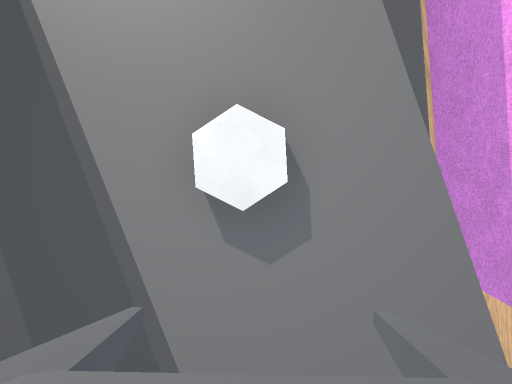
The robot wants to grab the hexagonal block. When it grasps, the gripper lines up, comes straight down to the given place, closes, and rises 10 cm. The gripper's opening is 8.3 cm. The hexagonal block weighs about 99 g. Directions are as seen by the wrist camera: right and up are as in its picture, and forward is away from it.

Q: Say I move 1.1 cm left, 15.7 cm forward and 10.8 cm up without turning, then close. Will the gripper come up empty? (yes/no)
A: yes
